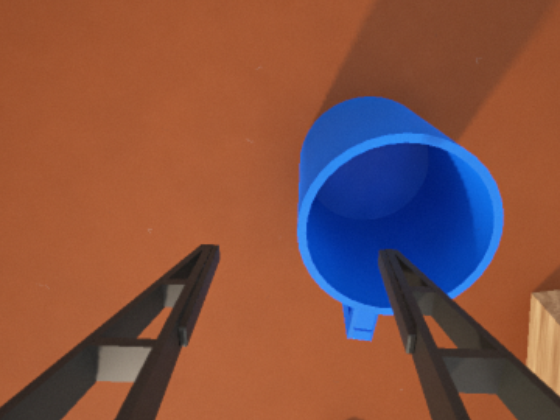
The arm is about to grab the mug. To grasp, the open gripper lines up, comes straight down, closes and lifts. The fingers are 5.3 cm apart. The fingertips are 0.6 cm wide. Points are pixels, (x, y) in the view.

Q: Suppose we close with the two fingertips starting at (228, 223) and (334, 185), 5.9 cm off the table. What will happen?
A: It's held firmly, and lifts cleanly.
